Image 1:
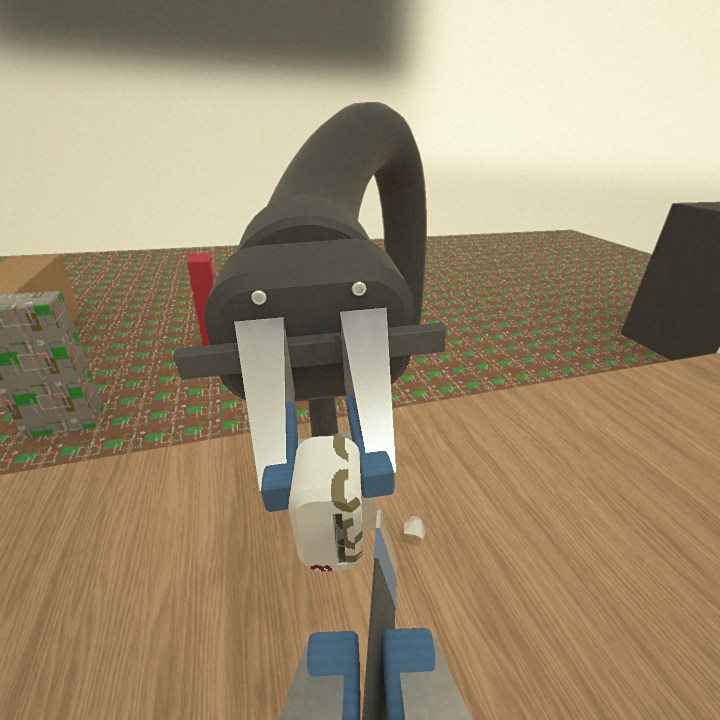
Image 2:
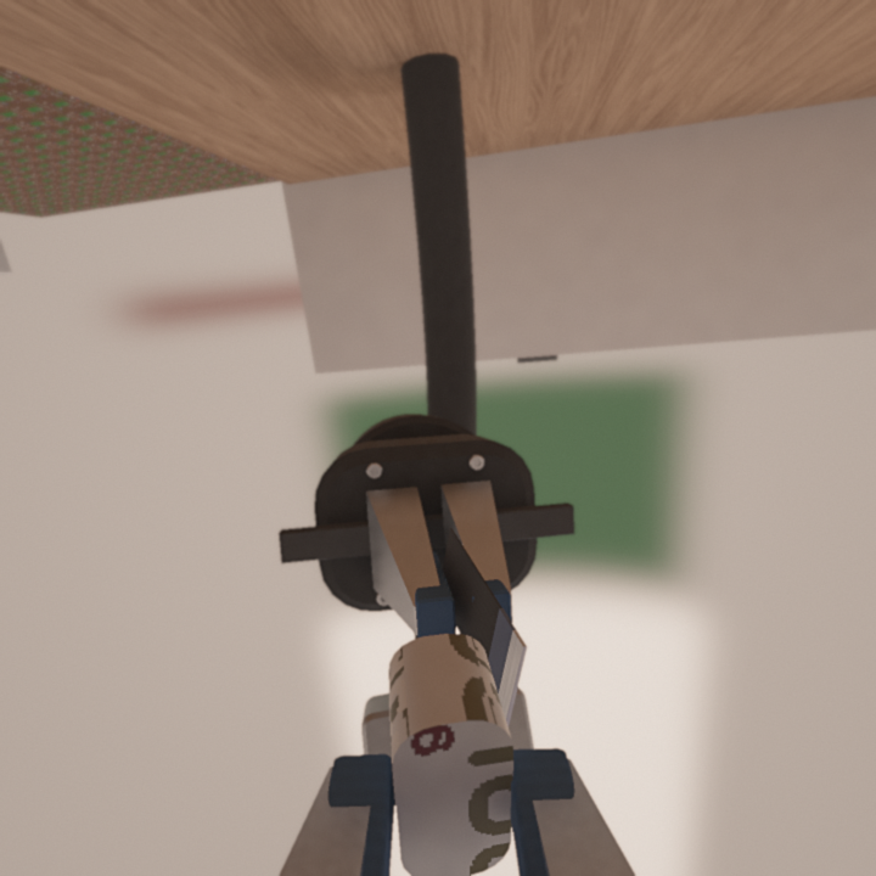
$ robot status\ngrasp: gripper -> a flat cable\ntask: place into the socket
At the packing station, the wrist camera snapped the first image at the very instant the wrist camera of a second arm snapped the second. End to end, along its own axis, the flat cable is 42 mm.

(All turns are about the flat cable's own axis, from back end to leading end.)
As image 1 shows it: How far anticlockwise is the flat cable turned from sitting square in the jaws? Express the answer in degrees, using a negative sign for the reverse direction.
12
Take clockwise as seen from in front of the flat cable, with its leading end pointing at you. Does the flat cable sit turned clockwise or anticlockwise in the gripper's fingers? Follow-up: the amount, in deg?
clockwise, 12°
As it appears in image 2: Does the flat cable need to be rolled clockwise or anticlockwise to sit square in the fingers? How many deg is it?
anticlockwise, 12°
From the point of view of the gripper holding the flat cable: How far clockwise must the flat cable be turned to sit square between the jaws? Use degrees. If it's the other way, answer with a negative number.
12
